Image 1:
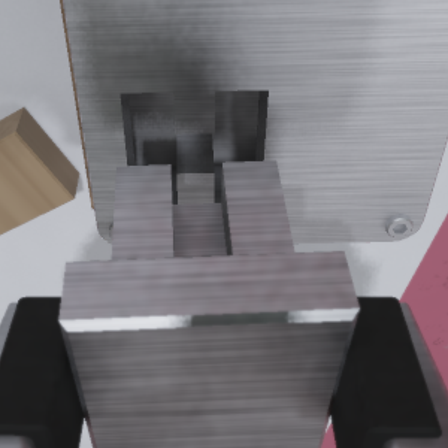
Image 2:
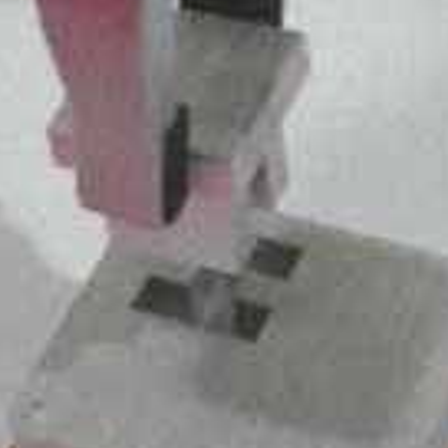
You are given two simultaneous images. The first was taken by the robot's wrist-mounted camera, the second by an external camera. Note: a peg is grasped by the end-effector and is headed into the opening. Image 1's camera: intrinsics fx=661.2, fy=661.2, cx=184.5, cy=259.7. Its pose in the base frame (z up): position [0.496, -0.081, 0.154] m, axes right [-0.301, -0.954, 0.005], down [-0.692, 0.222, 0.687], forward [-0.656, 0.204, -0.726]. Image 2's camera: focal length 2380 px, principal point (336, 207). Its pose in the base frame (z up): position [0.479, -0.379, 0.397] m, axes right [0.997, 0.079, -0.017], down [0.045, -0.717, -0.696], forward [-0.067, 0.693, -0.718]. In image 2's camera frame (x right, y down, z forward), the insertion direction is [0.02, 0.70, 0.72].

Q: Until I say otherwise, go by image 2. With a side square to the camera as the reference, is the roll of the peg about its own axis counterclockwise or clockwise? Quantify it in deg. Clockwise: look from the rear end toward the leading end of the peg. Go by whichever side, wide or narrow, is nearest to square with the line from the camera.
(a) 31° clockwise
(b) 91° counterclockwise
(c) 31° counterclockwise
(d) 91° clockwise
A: a
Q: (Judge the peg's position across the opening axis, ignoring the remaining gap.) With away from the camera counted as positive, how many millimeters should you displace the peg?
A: -0.9 mm
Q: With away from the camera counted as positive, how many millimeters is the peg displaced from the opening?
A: 0.9 mm
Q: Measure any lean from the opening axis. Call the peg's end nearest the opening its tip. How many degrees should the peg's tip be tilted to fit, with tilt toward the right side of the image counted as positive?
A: -4°
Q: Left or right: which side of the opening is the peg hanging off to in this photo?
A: left
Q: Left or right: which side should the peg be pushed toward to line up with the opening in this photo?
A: right
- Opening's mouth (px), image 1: (195, 153)
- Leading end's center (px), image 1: (197, 221)
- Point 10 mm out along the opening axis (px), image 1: (196, 184)
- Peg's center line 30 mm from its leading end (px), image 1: (206, 361)
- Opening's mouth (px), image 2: (217, 277)
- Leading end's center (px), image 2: (202, 213)
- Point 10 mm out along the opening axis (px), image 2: (215, 243)
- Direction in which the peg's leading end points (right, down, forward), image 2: [0.09, 0.69, 0.72]
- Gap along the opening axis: 17.9 mm
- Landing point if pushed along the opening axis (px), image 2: (207, 275)
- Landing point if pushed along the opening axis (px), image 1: (195, 163)
